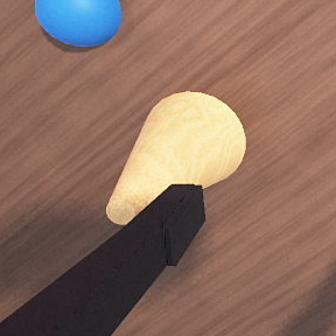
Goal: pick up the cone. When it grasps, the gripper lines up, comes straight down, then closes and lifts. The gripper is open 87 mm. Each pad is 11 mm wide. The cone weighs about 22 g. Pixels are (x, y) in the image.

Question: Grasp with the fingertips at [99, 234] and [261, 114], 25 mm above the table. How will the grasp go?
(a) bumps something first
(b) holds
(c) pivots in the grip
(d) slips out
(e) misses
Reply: b
